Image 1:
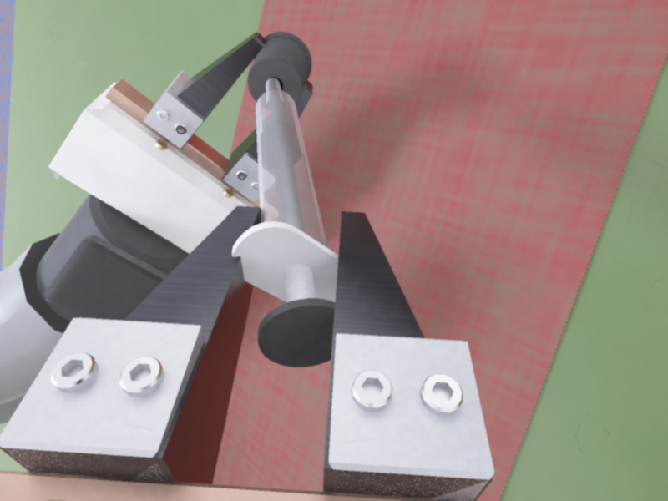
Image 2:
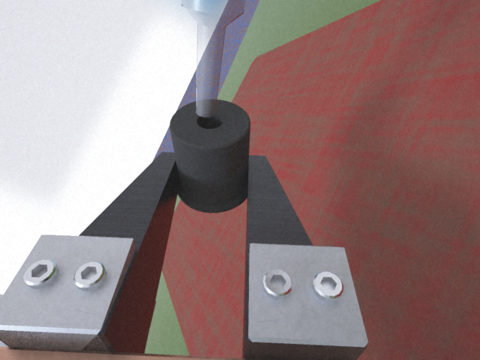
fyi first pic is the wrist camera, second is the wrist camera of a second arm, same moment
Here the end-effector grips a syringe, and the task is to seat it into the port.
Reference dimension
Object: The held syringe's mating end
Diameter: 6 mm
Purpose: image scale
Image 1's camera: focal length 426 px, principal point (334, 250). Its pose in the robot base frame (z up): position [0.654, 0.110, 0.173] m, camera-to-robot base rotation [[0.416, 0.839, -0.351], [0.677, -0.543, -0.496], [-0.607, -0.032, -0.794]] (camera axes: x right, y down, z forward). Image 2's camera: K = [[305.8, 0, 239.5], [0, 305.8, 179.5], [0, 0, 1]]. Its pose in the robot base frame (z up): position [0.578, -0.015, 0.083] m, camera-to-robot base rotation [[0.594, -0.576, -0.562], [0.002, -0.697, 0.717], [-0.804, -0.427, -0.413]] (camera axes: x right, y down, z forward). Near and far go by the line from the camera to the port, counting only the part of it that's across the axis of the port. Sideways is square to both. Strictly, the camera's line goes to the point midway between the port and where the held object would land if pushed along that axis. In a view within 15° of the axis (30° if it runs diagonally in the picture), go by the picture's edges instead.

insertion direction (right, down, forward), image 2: [-0.02, 0.68, 0.74]
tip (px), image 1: (272, 84)
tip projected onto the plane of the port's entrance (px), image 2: (206, 119)
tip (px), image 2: (205, 113)
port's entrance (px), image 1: (274, 85)
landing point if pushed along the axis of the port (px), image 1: (273, 82)

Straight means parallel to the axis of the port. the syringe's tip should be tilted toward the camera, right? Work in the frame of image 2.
no

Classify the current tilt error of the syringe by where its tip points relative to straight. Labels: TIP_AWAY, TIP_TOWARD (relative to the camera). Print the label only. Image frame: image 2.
TIP_TOWARD
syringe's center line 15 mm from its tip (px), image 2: (209, 49)

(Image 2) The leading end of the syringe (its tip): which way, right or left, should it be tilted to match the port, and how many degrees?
Right, 8°

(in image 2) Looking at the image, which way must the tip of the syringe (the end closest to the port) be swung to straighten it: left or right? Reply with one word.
right
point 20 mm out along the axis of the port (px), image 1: (265, 110)
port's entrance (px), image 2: (210, 120)

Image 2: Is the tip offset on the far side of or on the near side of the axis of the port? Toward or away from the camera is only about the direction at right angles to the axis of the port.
far side

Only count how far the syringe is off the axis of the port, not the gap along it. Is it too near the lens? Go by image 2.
No
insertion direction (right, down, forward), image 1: [0.05, -0.69, 0.72]
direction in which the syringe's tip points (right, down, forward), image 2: [-0.13, 0.79, 0.59]

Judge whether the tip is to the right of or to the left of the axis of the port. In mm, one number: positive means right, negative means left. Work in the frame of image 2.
-1.0

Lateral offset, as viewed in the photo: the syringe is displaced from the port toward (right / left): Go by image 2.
Left
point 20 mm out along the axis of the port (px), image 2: (204, 39)
